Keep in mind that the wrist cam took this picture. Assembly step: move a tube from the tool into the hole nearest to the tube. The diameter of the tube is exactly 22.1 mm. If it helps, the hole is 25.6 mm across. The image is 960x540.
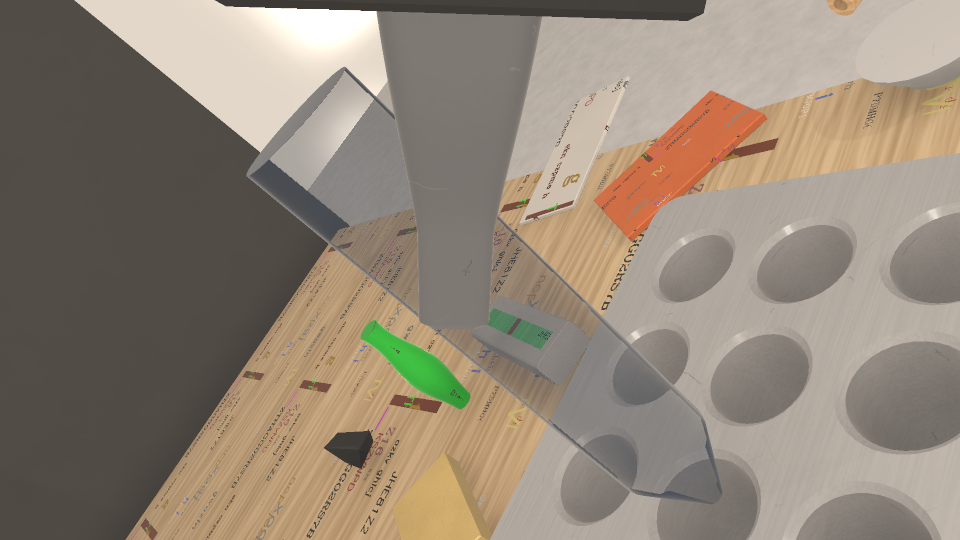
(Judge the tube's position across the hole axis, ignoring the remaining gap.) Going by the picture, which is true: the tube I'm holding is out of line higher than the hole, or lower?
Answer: higher
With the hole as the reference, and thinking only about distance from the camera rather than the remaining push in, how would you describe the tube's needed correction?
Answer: Further from the camera
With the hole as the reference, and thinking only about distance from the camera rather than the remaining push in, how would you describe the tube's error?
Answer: Closer to the camera than the target
